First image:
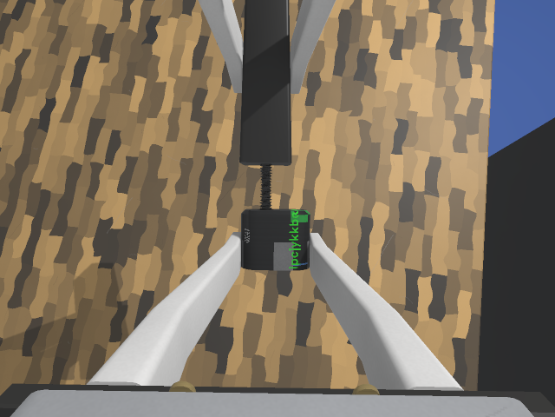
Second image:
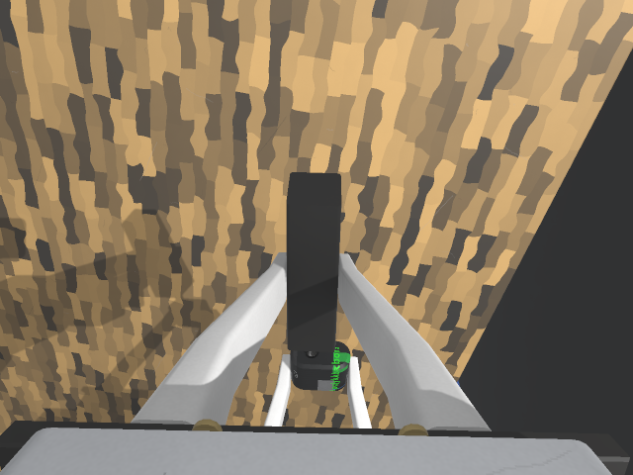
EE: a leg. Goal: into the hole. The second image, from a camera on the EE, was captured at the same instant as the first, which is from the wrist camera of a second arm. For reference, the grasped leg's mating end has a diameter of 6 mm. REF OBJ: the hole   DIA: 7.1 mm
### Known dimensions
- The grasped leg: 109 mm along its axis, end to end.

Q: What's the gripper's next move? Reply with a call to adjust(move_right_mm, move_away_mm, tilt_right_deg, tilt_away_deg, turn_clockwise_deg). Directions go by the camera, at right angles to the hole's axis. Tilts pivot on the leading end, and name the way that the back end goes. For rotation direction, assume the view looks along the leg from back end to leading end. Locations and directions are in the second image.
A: adjust(0.0, 0.2, 0, 0, 0)
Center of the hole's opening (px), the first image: [265, 209]
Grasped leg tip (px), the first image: [265, 209]
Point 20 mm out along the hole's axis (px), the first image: [266, 167]
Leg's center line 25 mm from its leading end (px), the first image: [266, 156]
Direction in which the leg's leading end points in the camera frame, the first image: [-0.01, 1.00, 0.07]
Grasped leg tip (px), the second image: [311, 351]
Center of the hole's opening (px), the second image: [311, 351]
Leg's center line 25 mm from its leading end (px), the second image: [312, 326]
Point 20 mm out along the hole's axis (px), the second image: [311, 331]
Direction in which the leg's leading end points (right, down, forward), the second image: [-0.01, 0.71, 0.71]
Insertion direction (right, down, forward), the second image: [-0.01, 0.71, 0.71]
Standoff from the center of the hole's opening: 0 mm
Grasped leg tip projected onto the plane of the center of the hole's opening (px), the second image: [311, 351]
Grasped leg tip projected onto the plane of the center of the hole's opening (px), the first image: [265, 209]
